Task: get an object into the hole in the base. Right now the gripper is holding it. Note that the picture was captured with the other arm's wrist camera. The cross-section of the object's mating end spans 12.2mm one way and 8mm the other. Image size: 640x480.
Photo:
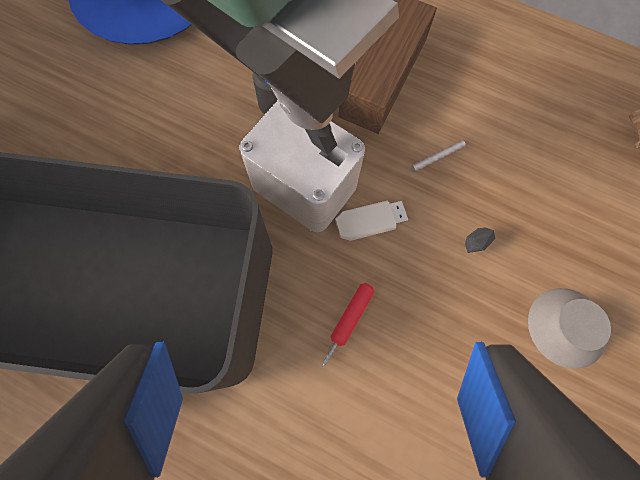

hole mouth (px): (333, 154)
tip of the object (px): (325, 144)
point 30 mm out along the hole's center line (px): (336, 124)
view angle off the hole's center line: 29 degrees
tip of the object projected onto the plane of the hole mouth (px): (324, 151)
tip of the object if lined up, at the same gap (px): (334, 146)
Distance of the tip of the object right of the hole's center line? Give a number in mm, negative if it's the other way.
-5.2
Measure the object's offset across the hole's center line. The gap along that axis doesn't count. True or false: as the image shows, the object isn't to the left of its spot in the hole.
False
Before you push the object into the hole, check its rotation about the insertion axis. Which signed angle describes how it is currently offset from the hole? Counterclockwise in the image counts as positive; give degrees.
-9°
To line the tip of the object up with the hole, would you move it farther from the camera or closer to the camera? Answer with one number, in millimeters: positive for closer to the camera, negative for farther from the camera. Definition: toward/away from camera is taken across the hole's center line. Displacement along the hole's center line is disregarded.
0.9
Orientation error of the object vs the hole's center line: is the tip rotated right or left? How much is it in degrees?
15 degrees right
